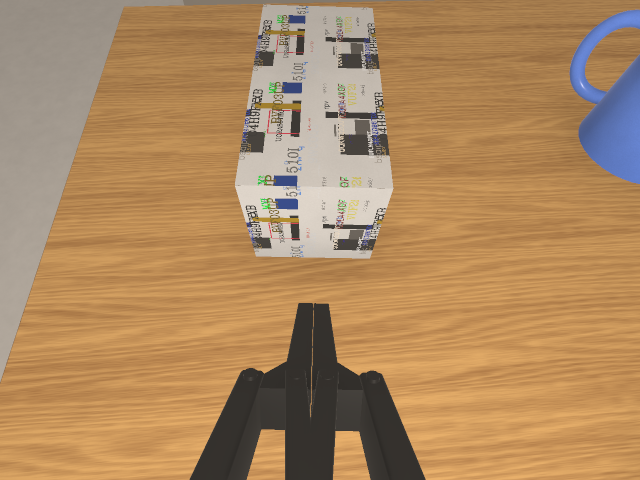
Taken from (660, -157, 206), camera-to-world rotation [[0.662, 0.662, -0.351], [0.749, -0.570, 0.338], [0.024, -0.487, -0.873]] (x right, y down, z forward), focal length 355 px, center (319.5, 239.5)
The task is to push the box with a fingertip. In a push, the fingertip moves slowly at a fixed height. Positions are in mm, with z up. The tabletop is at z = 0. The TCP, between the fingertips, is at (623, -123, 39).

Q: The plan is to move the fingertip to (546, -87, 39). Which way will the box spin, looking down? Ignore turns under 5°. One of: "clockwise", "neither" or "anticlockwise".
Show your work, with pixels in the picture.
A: The push goes from (313, 319) to (274, 182).
In the picture, it goes mostly up.
The center of mass is at (315, 129).
The push's line passes left of the center of mass.
Pushing up, left of the center of mass, turns it clockwise.
Answer: clockwise
